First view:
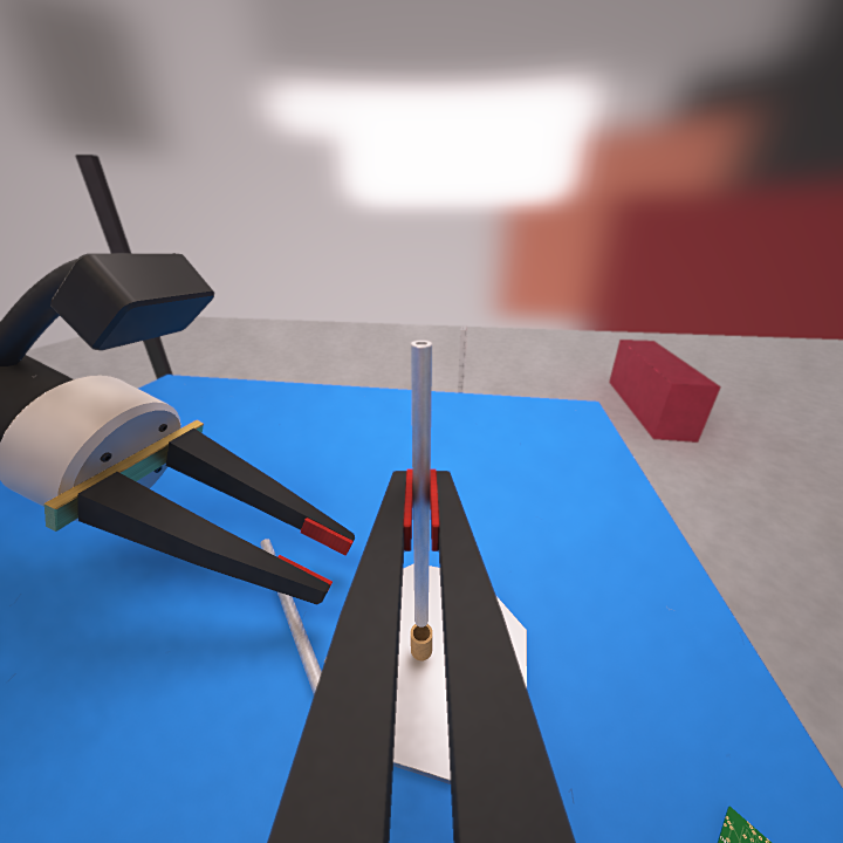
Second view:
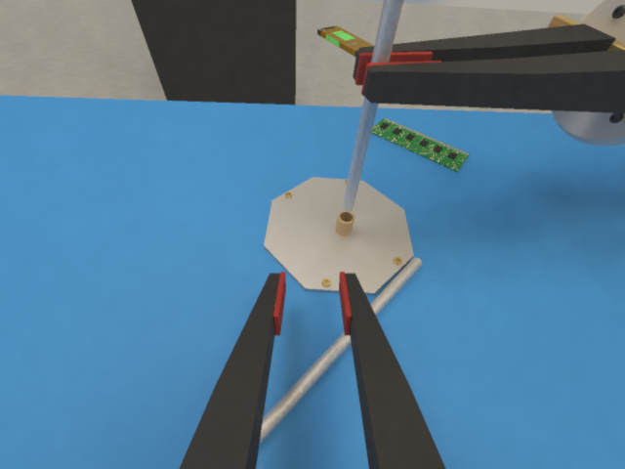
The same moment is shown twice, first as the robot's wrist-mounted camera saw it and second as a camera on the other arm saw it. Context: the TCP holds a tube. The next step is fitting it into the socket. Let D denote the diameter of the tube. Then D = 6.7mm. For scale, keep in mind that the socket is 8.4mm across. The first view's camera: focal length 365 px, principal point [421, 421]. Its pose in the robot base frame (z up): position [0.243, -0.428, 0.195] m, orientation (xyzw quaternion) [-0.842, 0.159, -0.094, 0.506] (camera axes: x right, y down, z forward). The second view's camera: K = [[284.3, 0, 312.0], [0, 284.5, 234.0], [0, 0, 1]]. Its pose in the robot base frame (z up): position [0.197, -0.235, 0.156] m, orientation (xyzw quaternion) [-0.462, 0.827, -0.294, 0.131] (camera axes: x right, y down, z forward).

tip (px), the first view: [421, 620]
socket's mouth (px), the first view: [421, 632]
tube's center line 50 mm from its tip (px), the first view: [421, 545]
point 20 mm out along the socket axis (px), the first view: [421, 606]
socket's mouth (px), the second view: [346, 216]
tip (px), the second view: [347, 207]
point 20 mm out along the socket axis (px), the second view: [351, 194]
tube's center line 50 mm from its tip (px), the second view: [363, 137]
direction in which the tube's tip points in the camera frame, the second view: [-0.05, 0.61, 0.79]
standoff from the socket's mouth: 9 mm
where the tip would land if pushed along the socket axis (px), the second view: [345, 216]
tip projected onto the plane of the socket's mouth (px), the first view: [421, 631]

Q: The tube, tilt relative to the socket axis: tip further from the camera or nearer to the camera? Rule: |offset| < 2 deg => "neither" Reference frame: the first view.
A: neither

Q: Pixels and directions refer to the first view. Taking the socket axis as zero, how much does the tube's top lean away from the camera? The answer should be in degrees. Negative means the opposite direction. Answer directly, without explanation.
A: 0.0

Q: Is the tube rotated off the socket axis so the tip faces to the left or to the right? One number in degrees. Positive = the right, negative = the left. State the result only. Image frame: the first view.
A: -0.1
